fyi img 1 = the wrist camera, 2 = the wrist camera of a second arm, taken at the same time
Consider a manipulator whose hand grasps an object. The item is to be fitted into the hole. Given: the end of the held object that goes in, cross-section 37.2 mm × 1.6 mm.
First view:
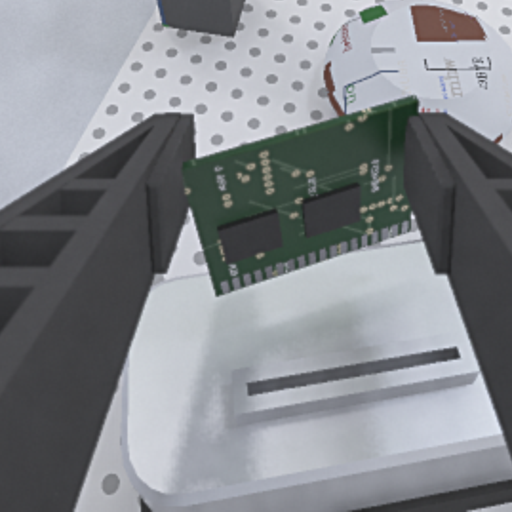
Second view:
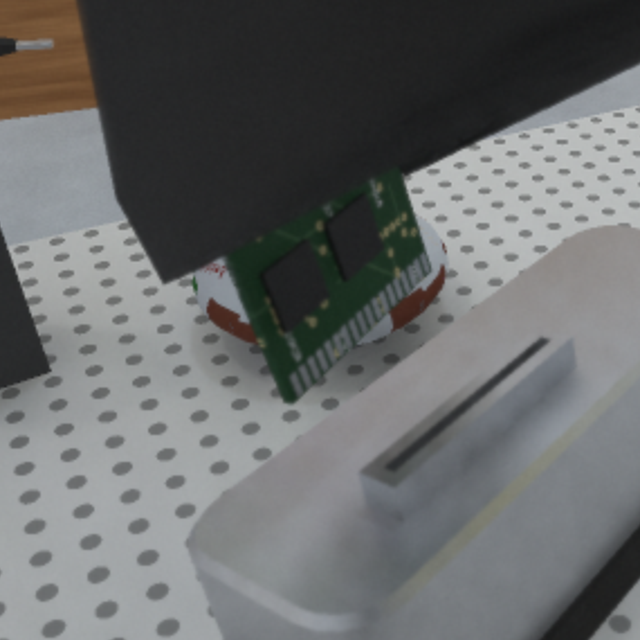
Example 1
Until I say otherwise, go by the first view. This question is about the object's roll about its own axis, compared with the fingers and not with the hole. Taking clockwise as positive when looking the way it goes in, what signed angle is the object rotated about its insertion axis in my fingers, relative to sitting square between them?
-19°
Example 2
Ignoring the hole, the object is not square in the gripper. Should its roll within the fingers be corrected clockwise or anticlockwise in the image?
Clockwise
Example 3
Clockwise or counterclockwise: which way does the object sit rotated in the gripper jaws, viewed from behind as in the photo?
Counterclockwise
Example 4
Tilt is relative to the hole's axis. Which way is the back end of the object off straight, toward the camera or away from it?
Away from the camera, by 4°.
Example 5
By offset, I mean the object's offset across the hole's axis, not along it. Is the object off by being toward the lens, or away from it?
Away from the lens, 14 mm.
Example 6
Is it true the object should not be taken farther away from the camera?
Yes
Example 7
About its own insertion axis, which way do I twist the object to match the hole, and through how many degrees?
Clockwise, through 9 degrees.
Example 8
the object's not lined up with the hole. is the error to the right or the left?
to the left
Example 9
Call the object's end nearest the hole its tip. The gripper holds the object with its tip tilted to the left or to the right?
The tip is tilted to the right.
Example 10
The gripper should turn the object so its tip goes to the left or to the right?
So the tip goes to the left.
